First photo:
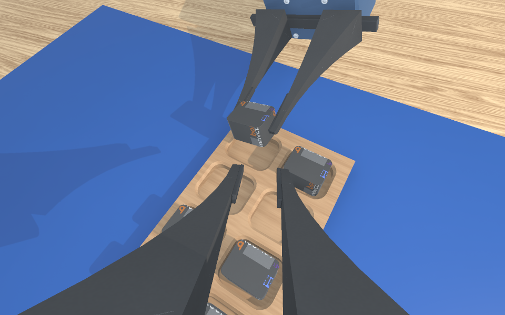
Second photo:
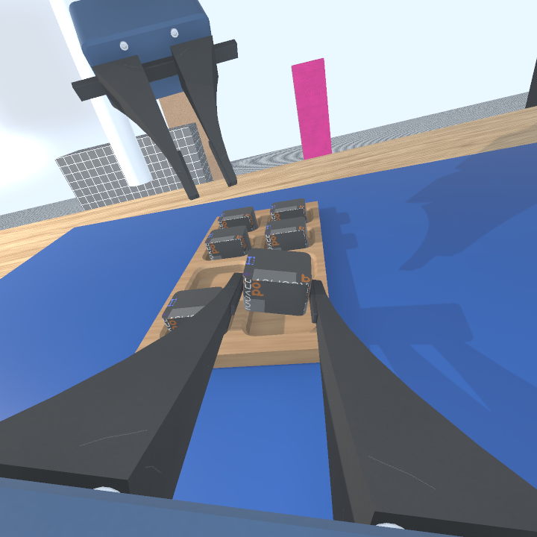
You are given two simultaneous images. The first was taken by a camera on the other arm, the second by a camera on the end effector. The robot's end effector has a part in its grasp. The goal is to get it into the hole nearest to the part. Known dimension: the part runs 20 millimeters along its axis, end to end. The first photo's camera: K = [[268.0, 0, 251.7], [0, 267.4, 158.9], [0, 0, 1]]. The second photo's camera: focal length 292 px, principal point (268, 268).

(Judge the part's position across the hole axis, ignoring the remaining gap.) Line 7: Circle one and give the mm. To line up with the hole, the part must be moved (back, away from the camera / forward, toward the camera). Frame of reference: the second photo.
Back, away from the camera, 4.8 mm

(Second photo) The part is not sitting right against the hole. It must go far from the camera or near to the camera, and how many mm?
Far from the camera, by 4.8 mm.

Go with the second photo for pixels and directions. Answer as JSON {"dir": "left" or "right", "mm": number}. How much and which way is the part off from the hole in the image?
{"dir": "left", "mm": 1.0}

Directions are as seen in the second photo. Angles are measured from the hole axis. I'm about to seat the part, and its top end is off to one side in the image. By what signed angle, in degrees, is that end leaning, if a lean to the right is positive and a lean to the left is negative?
13°

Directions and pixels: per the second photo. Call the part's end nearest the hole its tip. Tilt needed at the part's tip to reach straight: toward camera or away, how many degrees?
Toward, 8°

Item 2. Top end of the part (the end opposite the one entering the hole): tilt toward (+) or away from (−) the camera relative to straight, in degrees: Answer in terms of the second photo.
8°
